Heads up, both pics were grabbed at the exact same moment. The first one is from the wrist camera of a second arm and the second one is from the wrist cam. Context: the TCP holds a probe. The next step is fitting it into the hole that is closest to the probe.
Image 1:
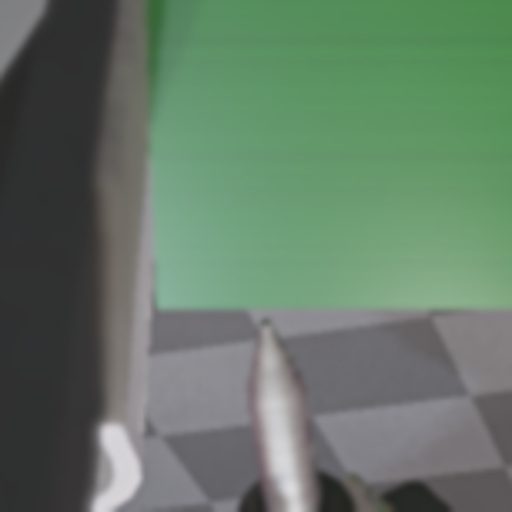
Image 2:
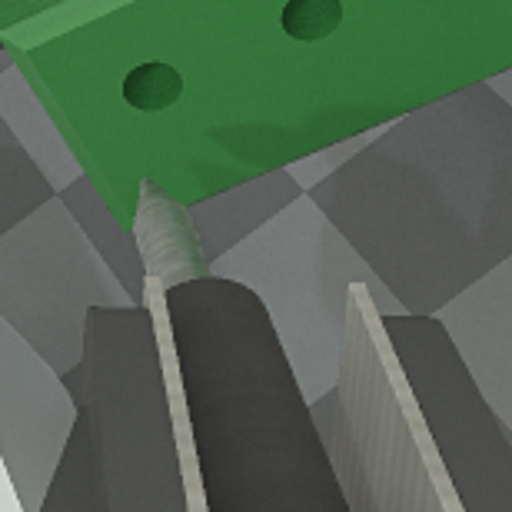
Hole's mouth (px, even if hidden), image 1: [294, 214]
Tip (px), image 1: [265, 322]
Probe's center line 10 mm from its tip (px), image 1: [280, 420]
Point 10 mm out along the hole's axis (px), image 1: [292, 312]
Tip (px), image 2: [146, 180]
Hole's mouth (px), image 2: [152, 86]
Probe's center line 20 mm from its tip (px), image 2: [200, 331]
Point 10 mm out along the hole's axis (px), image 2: [167, 162]
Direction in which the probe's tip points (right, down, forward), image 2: [-0.10, -0.51, 0.85]
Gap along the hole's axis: 11.0 mm
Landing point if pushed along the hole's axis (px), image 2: [131, 96]
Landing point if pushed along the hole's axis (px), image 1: [266, 214]
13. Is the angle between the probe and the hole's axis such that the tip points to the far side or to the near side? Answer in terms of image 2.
Far side
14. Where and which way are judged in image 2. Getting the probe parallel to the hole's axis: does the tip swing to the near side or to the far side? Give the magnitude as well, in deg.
6° to the near side
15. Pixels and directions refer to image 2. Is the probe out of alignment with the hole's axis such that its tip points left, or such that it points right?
Left
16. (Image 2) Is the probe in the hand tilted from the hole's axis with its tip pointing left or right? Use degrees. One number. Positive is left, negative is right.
5
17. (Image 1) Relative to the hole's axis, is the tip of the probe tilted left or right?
Left
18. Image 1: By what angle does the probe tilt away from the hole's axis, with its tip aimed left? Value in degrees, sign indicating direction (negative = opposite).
7
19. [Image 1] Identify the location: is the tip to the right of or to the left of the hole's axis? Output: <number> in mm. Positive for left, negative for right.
1.9
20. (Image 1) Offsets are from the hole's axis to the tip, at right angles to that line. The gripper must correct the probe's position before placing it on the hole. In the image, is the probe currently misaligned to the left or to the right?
To the left
